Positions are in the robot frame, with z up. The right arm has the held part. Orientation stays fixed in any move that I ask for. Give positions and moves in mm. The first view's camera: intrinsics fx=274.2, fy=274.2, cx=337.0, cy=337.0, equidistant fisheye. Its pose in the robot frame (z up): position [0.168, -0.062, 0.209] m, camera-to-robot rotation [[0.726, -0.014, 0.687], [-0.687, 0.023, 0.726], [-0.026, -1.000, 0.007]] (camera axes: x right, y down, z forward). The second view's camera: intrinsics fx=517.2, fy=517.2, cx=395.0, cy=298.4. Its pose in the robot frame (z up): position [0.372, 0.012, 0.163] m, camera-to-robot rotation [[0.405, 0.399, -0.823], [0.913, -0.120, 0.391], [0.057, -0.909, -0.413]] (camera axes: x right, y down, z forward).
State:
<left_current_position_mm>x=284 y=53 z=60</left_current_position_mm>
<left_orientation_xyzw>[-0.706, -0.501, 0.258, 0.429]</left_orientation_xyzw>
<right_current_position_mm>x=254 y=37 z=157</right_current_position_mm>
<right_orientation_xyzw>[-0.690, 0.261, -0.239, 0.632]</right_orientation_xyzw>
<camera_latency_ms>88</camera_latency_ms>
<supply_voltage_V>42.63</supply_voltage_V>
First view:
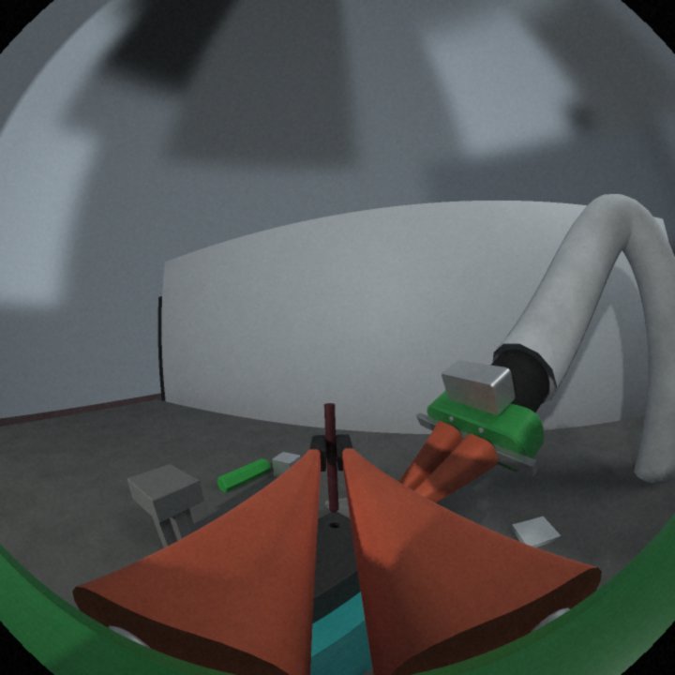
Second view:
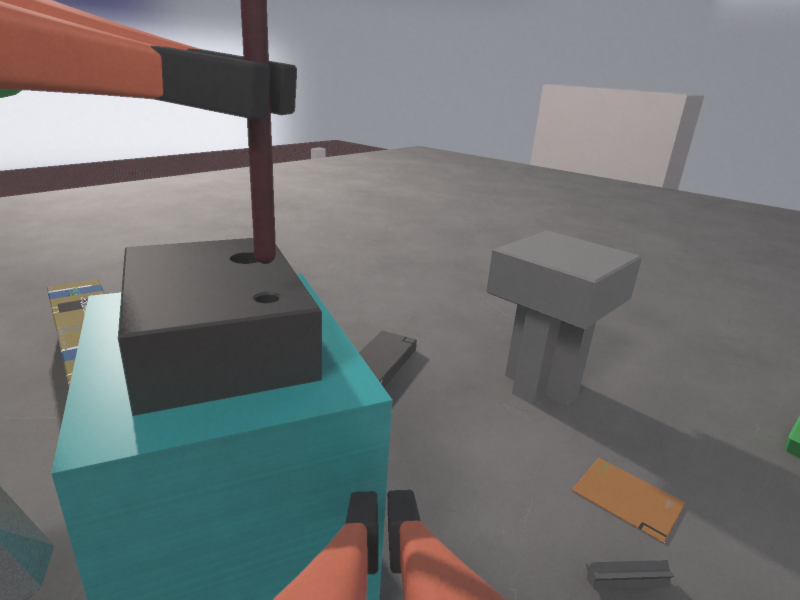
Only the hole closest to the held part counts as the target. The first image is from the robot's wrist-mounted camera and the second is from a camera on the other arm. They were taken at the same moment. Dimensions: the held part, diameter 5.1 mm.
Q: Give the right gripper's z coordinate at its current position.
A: 157 mm
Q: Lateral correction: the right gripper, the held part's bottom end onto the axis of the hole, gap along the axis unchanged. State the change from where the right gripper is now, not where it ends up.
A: x=0 y=0 z=0
